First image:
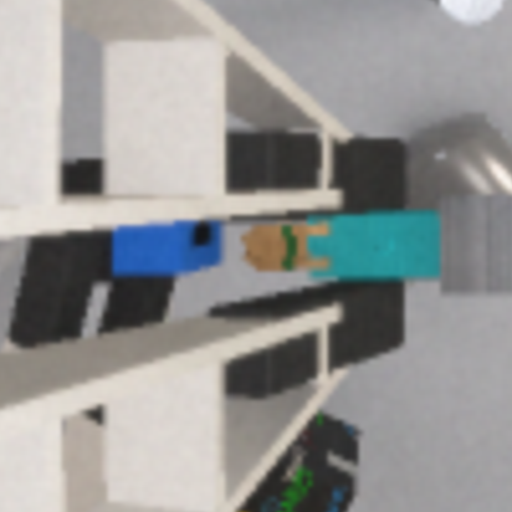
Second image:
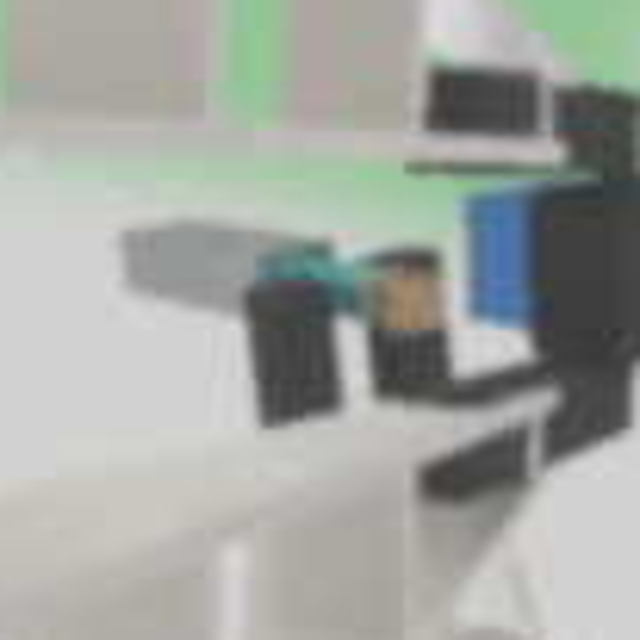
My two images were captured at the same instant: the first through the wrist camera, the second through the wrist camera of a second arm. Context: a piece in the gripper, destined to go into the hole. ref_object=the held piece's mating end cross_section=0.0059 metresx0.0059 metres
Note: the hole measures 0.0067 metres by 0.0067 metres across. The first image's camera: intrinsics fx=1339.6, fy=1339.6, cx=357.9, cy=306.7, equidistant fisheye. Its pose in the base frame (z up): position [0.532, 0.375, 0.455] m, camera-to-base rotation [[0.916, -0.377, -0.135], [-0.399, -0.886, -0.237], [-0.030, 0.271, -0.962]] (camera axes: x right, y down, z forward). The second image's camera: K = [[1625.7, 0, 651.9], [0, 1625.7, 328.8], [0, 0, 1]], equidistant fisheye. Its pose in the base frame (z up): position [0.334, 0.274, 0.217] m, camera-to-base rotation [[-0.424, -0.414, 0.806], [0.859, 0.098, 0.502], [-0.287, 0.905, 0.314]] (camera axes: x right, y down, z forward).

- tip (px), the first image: (247, 247)
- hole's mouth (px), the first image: (202, 220)
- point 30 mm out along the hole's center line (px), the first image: (404, 223)
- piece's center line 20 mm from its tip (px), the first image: (387, 244)
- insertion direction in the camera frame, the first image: [-0.95, -0.04, 0.32]
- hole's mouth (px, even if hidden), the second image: (511, 248)
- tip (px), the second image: (435, 306)
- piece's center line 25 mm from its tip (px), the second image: (313, 283)
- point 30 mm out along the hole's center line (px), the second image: (346, 222)
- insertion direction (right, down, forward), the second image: [0.75, 0.14, -0.64]
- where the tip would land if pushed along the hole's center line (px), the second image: (495, 318)
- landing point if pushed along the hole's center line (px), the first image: (179, 245)
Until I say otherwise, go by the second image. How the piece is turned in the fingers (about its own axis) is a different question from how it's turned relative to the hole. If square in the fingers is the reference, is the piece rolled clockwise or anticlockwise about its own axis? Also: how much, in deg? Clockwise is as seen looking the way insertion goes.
Can't tell exactly from this view: somewhere between 21 deg clockwise and 10 deg anticlockwise. A closer look or another angle would help.
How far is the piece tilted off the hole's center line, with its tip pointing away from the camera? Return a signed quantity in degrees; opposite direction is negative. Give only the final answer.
-3
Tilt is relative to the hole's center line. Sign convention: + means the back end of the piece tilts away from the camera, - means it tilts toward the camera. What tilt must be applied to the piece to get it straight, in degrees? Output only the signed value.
-3
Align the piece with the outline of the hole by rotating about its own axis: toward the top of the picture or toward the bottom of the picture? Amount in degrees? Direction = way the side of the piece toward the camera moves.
Unclear from this view: probably between 10 deg up and 21 deg down. A closer look or another angle would help.
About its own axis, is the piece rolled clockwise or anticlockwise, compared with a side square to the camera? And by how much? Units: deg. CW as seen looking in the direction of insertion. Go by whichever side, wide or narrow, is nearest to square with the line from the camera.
Unclear from this view: somewhere between 33 deg clockwise and 6 deg anticlockwise. I'd look again from closer, or from another side.
